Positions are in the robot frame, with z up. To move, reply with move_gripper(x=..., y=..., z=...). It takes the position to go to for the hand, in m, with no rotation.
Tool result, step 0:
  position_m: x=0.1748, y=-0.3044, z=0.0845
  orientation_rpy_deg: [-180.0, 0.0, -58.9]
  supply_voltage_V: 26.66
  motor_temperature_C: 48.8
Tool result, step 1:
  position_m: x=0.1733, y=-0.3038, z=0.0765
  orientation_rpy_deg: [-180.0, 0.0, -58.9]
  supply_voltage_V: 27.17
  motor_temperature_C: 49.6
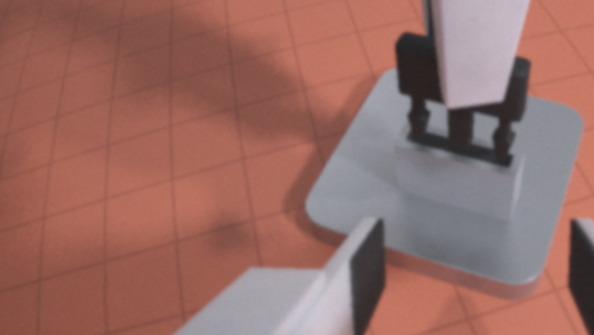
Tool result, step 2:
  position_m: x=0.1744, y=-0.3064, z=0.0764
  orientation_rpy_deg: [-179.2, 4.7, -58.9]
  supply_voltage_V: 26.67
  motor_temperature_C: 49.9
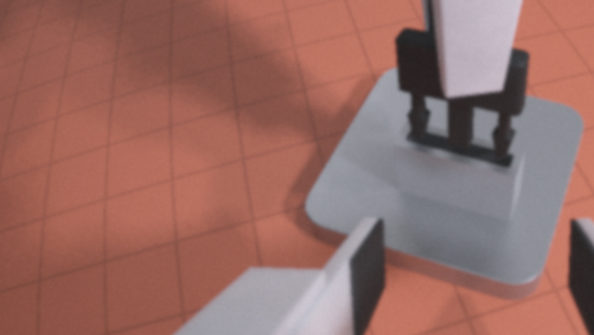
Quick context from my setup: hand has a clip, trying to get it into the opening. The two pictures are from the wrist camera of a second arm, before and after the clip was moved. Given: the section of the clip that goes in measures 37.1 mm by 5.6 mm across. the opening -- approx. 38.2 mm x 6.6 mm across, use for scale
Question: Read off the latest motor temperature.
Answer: 49.9 C

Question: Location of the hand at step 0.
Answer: x=0.1748, y=-0.3044, z=0.0845
